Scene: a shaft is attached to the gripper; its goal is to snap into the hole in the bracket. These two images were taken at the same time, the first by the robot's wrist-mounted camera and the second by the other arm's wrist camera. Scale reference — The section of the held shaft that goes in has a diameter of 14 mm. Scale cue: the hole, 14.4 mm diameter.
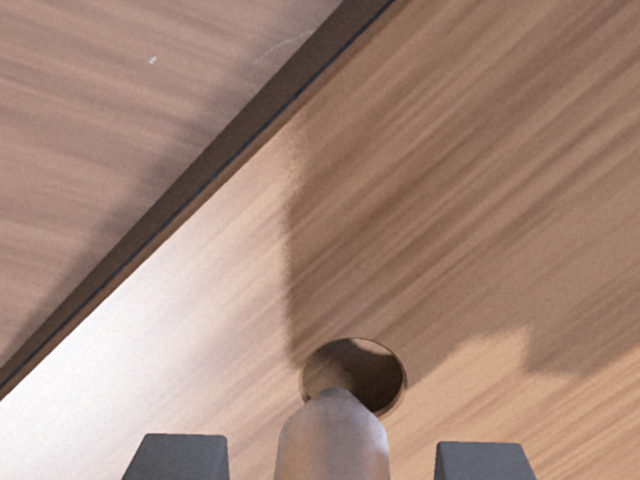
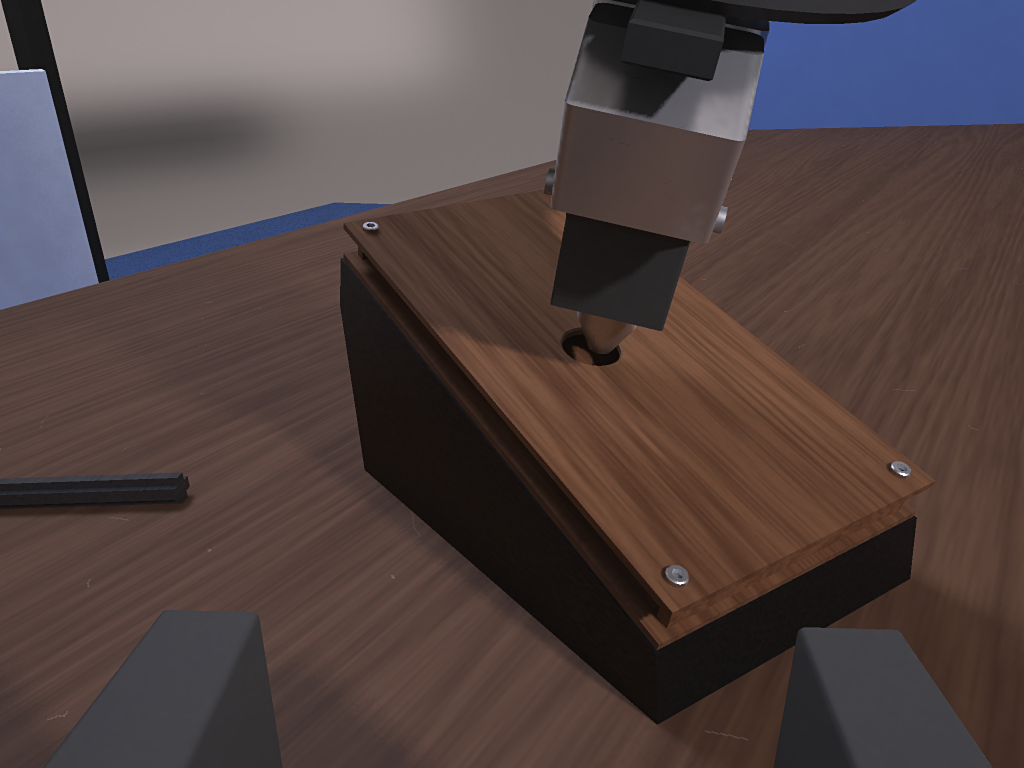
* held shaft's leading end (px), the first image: (334, 403)
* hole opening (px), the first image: (352, 383)
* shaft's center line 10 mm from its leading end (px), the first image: (332, 453)
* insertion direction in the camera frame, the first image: [0.04, -0.42, 0.91]
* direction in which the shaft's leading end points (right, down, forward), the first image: [0.04, -0.42, 0.91]
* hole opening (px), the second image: (591, 345)
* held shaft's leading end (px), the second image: (600, 346)
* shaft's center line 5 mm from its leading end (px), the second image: (604, 329)
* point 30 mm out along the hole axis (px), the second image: (618, 236)
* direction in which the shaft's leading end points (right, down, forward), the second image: [-0.13, 0.77, 0.63]
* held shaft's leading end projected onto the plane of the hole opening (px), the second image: (598, 353)
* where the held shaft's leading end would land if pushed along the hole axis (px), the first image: (335, 394)
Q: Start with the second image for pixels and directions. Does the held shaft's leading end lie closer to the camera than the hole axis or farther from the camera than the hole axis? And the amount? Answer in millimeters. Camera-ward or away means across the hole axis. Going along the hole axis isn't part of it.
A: closer, 2 mm
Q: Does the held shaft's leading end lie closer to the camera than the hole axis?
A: yes
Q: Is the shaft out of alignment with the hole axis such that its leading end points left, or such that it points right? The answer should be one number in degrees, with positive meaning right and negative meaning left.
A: 0
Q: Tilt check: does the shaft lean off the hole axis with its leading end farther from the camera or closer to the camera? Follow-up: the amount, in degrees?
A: 0°
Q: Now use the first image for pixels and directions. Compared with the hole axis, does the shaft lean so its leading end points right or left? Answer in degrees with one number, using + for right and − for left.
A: 0
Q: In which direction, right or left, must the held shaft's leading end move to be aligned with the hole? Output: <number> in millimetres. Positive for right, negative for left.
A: 2
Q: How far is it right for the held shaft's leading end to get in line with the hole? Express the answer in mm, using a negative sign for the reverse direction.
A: 2
